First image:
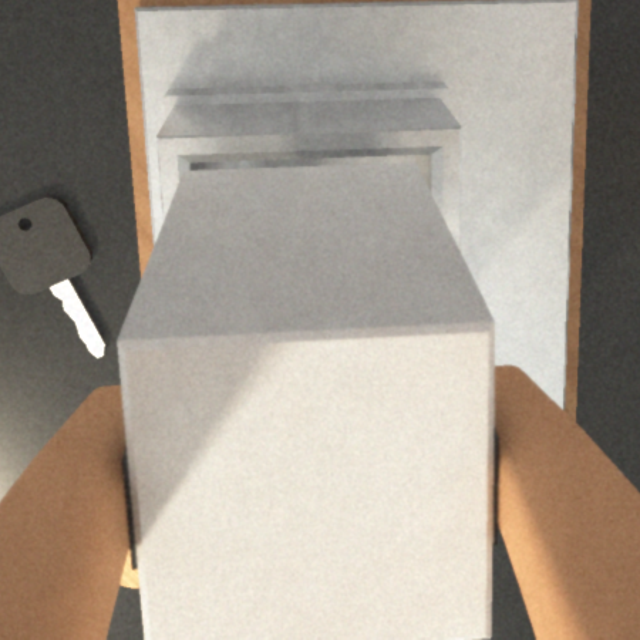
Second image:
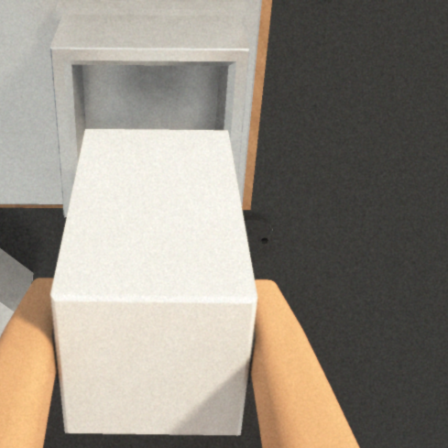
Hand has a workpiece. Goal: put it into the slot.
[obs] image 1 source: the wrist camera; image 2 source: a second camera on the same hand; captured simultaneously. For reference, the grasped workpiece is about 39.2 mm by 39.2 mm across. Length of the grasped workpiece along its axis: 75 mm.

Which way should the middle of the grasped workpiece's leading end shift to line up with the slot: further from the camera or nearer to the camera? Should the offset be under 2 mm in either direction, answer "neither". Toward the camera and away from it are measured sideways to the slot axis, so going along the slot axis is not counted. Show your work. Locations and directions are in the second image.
The second image: tip at (156, 190), slot at (149, 140)
The first image: tip at (305, 274), slot at (316, 275)
Let g be the gap along the axis, d the offset away from the second image's camera, and s the offset to the right in the second image
s ≈ 2.2 mm
In the second image it looks 14.4 mm out along the axis: 0.43 g + 0.9 d - 0.01 s = 14.4
In the first image it looks -0.4 mm out along the axis: 0.33 g - 0.94 d - 0.03 s = -0.4
Solving: g = 18.9 mm, d = 7.0 mm
Answer: nearer

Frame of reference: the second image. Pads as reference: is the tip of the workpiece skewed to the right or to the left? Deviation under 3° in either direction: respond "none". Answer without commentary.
none

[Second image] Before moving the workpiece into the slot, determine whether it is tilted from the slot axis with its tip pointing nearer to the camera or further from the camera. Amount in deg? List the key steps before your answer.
If it were straight, the workpiece would be seen about 30° from end-on
It's seen about 30° from end-on
Its back end leans 30 - 30 = 0°
Answer: 0°
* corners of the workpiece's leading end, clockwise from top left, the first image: (189, 174), (410, 166), (412, 367), (203, 378)
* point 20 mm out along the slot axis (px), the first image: (318, 313)
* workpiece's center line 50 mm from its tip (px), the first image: (311, 399)
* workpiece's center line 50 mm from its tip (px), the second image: (154, 296)
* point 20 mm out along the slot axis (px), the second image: (148, 171)
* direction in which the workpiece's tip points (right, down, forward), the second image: [0.01, -0.60, 0.80]
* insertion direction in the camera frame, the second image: [0.01, -0.59, 0.80]
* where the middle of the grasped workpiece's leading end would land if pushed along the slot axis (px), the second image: (156, 160)
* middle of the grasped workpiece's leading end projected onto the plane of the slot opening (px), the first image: (304, 242)

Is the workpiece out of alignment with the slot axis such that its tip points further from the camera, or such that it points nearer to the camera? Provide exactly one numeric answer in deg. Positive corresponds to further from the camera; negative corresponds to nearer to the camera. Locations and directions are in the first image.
0

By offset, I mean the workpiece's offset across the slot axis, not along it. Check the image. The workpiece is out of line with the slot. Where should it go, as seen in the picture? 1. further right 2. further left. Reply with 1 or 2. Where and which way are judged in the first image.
1

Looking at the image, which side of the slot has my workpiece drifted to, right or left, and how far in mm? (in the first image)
Left, 2.0 mm
